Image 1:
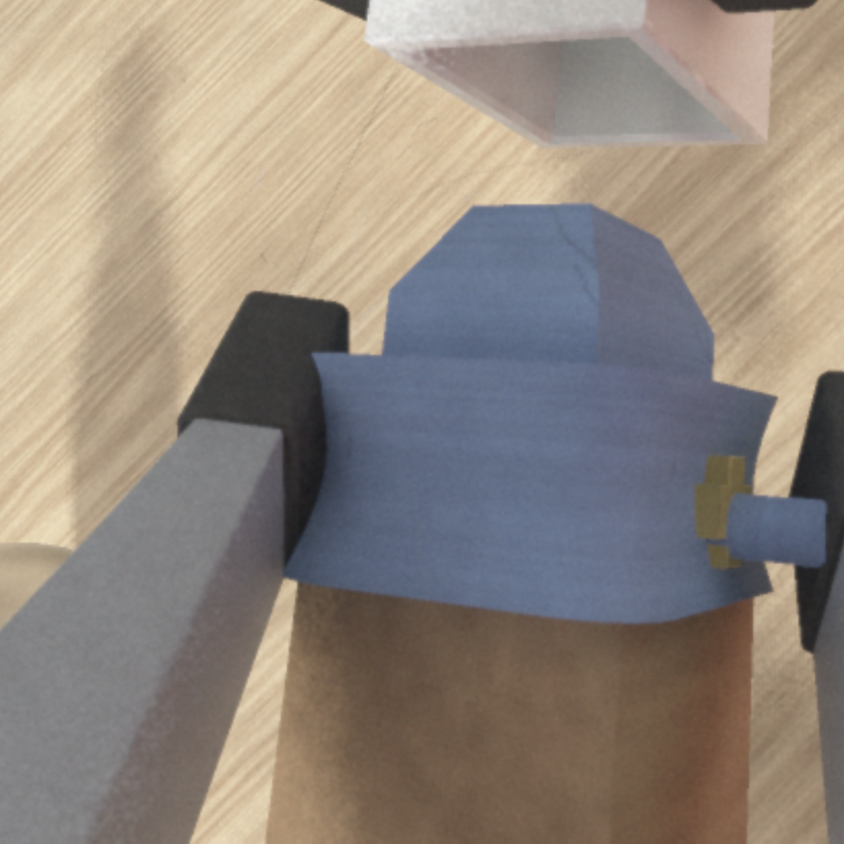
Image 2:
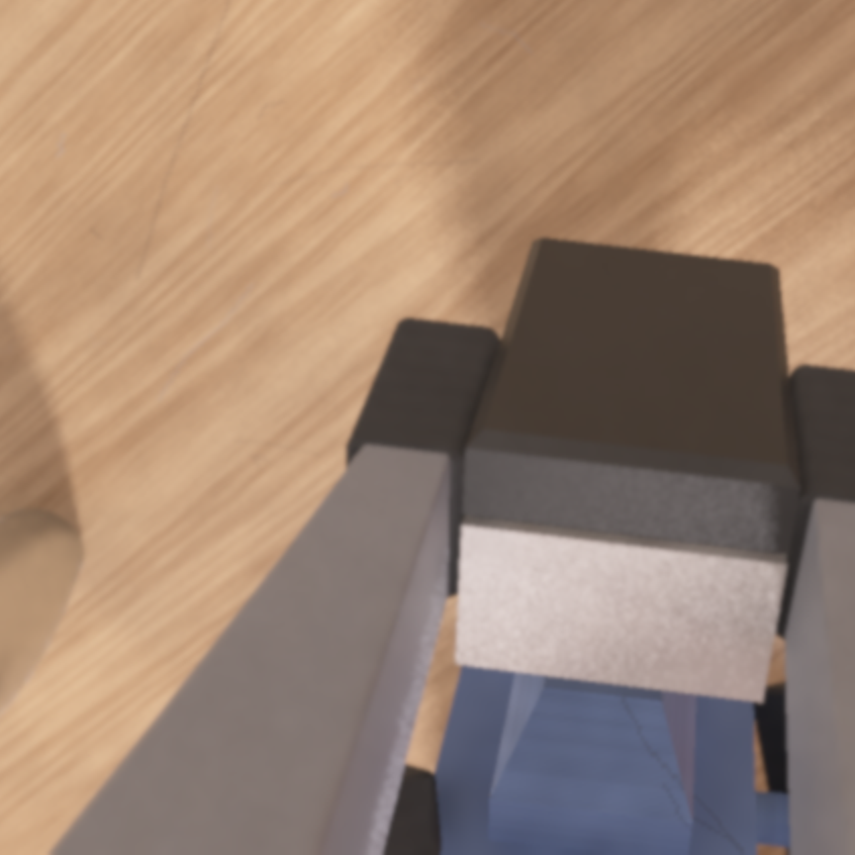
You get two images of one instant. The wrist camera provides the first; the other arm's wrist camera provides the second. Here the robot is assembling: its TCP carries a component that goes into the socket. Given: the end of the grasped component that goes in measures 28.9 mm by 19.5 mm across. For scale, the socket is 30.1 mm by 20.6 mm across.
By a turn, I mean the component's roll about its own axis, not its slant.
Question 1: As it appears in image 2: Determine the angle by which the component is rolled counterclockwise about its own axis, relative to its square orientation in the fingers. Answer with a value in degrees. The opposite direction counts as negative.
-25
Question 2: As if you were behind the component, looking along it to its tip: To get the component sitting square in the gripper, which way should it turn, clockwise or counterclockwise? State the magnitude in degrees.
Clockwise, 25 degrees
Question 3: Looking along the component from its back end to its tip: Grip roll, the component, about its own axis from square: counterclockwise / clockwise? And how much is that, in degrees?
Counterclockwise, 25 degrees
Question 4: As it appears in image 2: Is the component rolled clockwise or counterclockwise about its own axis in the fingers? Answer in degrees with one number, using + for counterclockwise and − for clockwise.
-25
